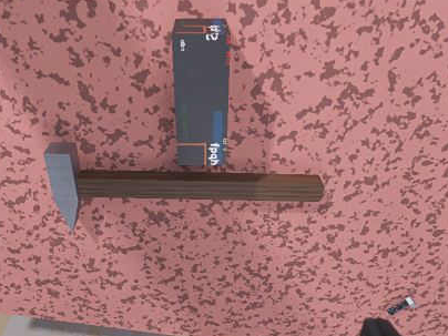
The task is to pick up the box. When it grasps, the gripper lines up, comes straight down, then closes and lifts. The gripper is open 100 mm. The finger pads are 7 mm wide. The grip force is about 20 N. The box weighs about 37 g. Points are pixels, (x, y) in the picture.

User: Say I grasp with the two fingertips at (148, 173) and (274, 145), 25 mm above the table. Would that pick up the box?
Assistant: No.
